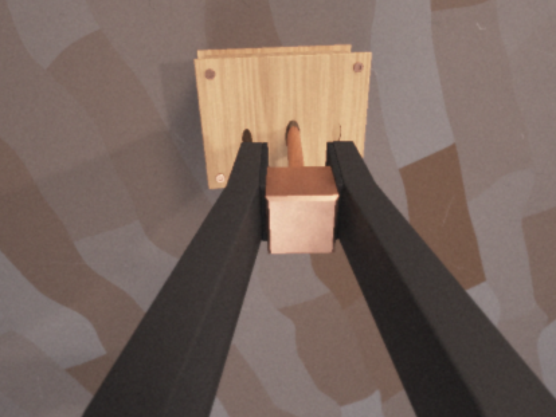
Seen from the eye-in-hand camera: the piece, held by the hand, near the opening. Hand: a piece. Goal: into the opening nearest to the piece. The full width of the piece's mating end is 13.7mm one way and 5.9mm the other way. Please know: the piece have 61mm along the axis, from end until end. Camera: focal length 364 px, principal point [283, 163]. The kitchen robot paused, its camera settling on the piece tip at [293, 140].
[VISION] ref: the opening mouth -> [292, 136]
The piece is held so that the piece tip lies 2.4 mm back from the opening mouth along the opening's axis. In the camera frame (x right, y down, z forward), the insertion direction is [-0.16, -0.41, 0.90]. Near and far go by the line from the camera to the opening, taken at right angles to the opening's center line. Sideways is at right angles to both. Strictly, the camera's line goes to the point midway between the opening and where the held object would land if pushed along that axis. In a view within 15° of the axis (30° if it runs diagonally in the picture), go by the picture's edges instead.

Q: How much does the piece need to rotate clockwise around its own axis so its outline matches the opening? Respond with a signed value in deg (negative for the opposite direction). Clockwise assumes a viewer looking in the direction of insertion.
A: 0

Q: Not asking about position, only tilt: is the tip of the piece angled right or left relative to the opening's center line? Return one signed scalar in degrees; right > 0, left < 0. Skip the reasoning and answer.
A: 9

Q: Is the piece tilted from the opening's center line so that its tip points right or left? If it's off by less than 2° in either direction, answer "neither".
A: right

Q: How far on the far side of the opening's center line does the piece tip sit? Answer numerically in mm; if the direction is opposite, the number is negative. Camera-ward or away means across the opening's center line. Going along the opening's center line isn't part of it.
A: 1
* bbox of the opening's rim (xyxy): [285, 120, 299, 150]
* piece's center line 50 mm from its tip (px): [299, 205]
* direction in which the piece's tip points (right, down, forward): [-0.01, -0.44, 0.90]
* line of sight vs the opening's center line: 23°
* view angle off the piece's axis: 23°
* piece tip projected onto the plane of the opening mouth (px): [292, 138]
